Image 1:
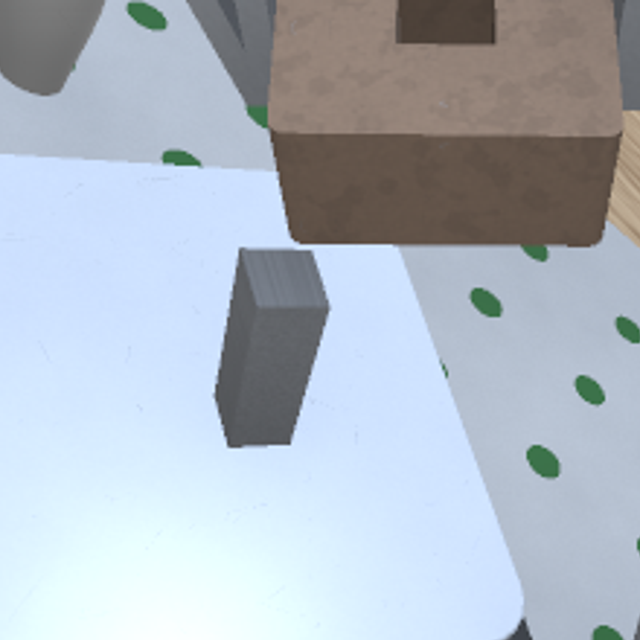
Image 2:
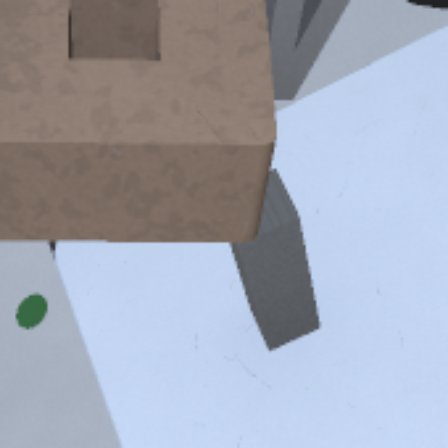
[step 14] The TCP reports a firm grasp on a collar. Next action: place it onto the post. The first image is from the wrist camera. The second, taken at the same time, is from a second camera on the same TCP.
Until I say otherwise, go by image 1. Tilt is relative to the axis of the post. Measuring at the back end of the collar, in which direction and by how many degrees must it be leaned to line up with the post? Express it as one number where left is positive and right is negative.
-17°
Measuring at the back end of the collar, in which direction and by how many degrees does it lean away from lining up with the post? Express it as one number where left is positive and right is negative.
+17°
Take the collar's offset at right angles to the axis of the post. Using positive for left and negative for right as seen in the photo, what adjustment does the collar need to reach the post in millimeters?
+13.5 mm
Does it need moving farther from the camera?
No.
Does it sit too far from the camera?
Yes.
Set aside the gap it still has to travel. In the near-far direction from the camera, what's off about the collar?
It's too far from the camera.
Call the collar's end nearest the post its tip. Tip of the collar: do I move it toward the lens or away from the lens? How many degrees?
Toward the lens, 8°
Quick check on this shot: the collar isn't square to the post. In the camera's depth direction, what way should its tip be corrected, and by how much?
Toward the camera, 8°
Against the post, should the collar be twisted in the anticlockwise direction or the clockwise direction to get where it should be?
anticlockwise
